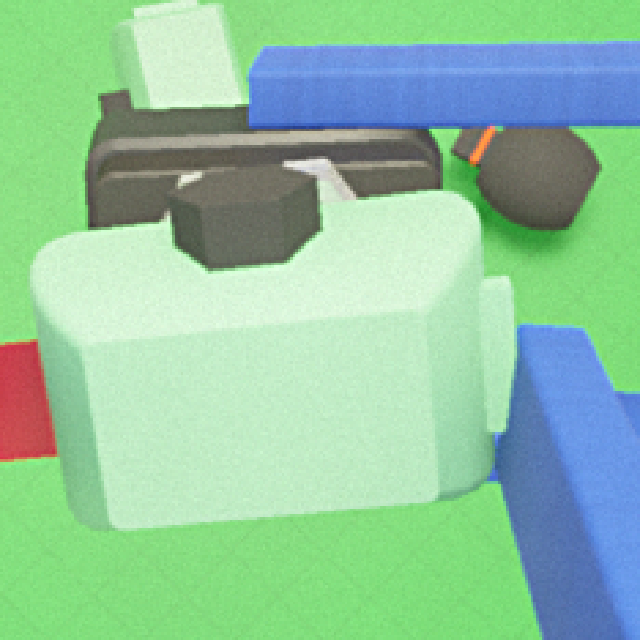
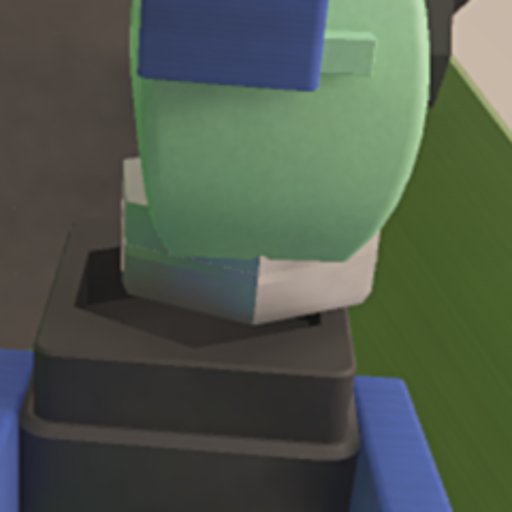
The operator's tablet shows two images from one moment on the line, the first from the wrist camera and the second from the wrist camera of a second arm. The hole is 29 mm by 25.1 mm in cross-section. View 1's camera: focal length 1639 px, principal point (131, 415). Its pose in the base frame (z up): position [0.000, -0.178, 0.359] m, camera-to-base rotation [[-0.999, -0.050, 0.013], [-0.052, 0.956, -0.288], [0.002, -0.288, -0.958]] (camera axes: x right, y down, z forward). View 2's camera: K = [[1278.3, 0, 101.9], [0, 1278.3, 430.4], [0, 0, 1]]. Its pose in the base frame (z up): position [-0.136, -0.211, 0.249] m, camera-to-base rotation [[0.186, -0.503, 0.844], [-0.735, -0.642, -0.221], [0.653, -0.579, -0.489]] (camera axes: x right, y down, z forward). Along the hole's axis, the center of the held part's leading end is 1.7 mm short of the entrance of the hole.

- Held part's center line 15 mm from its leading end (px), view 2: (252, 132)
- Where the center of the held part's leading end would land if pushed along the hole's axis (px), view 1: (267, 276)
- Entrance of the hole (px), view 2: (199, 286)
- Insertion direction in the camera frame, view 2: [-0.03, 0.86, 0.52]
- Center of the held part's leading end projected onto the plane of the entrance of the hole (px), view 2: (237, 288)
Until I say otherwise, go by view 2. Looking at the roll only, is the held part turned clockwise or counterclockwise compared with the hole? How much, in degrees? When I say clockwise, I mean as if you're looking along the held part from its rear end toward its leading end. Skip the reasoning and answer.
Counterclockwise, 6 degrees
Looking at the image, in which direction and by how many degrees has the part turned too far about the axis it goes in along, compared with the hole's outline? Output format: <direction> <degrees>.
counterclockwise 6
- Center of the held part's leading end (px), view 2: (238, 273)
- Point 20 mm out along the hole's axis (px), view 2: (213, 99)
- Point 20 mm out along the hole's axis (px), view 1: (277, 385)
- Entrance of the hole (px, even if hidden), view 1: (268, 313)
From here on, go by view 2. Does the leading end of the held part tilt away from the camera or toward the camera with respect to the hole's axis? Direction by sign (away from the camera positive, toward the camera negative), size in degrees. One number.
-3
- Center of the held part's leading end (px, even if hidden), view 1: (267, 282)
